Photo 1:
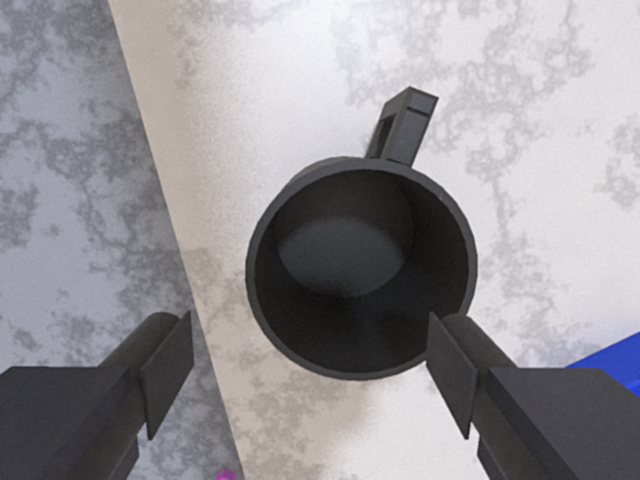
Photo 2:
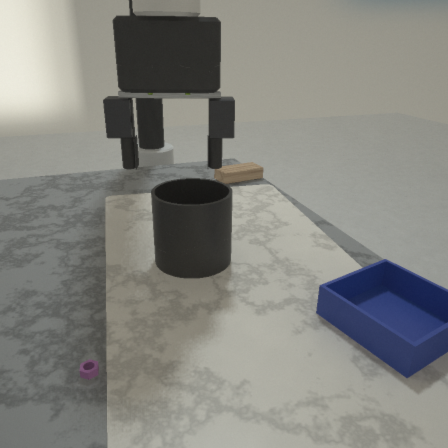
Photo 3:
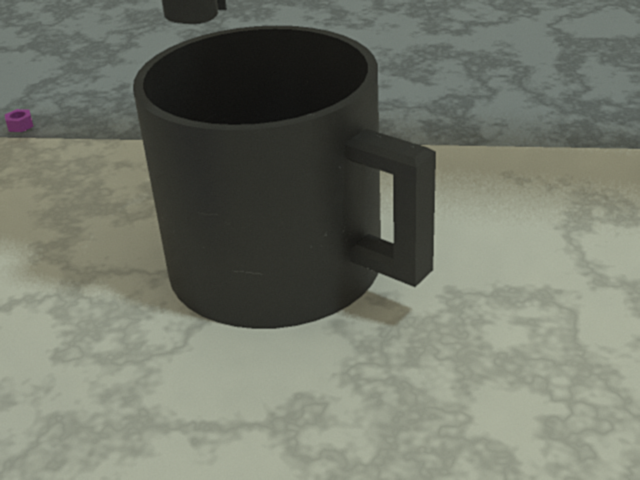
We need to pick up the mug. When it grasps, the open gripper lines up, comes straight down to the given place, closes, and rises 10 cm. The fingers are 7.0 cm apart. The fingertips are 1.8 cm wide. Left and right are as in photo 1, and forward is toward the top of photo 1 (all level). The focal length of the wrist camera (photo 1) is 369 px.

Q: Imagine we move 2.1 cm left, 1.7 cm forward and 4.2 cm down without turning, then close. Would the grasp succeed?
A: Yes

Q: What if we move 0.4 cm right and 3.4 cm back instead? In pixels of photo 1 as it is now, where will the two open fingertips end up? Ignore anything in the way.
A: (215, 434) and (433, 434)
